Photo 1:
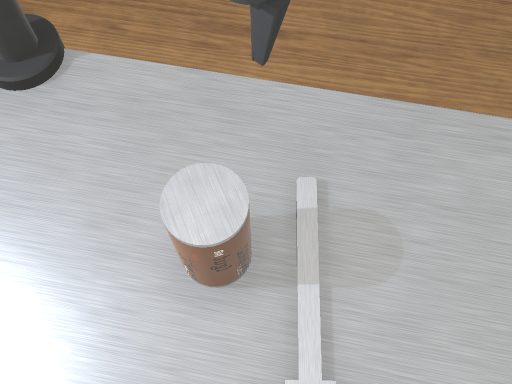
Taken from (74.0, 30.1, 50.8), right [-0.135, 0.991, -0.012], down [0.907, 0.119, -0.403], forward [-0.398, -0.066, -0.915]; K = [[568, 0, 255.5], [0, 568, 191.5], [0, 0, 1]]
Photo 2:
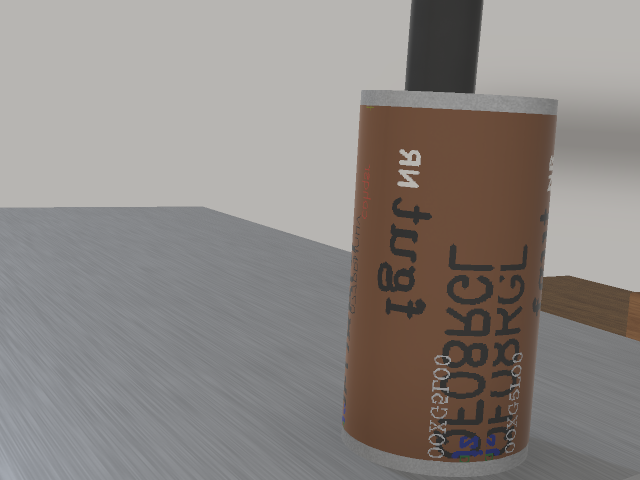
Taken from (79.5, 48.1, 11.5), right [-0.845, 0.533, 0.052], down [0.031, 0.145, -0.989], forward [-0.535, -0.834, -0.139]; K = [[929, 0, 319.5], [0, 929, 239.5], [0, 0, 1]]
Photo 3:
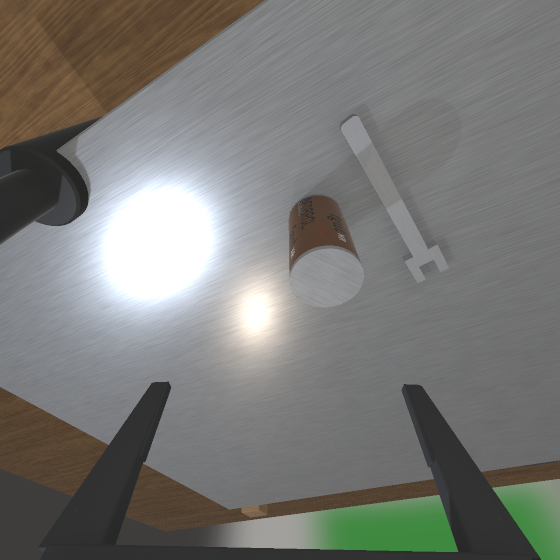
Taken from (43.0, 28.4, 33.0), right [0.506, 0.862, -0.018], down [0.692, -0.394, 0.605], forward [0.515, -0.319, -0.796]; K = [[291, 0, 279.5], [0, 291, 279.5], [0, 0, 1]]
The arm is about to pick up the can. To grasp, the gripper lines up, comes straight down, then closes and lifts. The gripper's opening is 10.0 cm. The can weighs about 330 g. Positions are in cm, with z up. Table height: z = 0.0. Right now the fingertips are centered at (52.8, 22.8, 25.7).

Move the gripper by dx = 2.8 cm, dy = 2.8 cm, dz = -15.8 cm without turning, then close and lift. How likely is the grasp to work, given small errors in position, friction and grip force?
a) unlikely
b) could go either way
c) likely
a
